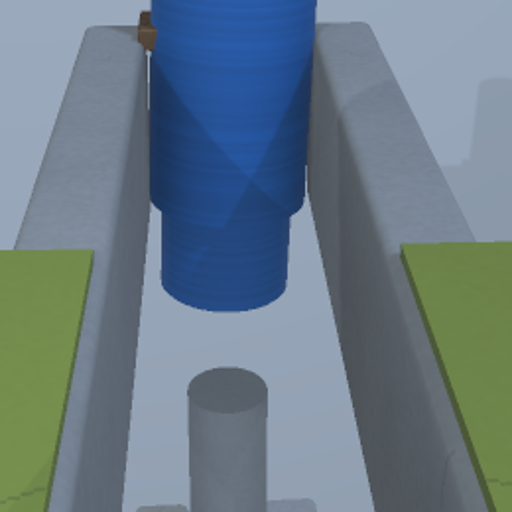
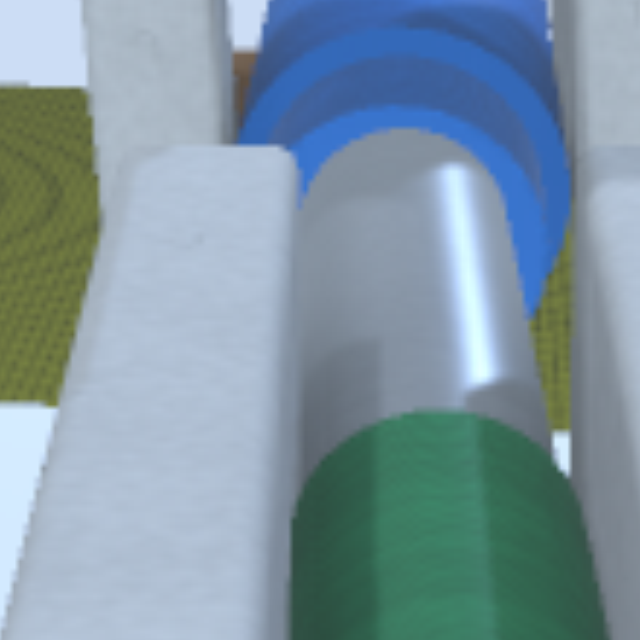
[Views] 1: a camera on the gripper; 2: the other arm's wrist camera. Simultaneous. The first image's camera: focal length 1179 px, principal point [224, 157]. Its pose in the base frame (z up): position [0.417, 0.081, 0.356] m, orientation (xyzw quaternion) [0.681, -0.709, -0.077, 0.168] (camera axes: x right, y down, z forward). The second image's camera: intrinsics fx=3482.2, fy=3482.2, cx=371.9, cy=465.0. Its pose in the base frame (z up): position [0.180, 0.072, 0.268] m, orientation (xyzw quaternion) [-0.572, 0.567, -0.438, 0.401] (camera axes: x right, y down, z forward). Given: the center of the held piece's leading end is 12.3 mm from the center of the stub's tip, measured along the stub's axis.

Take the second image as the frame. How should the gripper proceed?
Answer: Tilt the held piece's rear end 2.2 degrees to the left, pivoting on its leading end. Move the held piece 5.1 mm toward the viewer. Then slide it straight on.
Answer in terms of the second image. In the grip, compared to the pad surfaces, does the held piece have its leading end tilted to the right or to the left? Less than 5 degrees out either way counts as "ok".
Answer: ok
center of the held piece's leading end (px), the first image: [223, 282]
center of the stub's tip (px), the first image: [227, 389]
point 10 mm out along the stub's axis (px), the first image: [226, 319]
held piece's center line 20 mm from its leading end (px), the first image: [229, 130]
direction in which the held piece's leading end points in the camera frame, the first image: [-0.03, 0.93, 0.38]
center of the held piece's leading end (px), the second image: [397, 255]
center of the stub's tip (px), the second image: [402, 229]
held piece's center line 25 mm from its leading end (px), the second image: [402, 135]
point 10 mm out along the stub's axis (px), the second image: [396, 171]
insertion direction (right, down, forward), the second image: [0.02, 0.35, -0.94]
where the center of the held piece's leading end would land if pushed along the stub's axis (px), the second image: [404, 331]
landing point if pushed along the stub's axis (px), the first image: [224, 366]
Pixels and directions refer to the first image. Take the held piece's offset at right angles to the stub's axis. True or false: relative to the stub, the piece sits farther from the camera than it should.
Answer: True
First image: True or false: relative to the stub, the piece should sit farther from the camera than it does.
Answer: False
